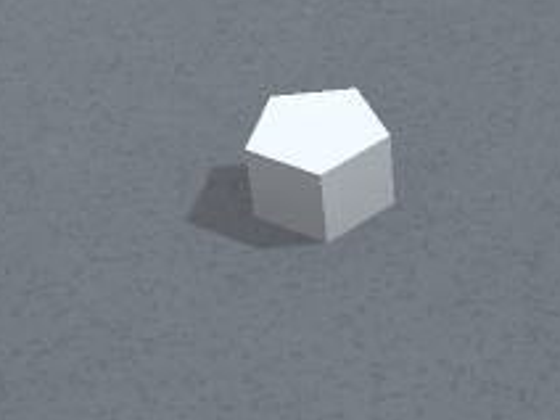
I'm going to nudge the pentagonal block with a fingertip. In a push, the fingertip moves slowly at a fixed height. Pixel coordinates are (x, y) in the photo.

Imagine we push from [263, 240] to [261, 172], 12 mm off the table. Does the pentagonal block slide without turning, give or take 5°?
No.
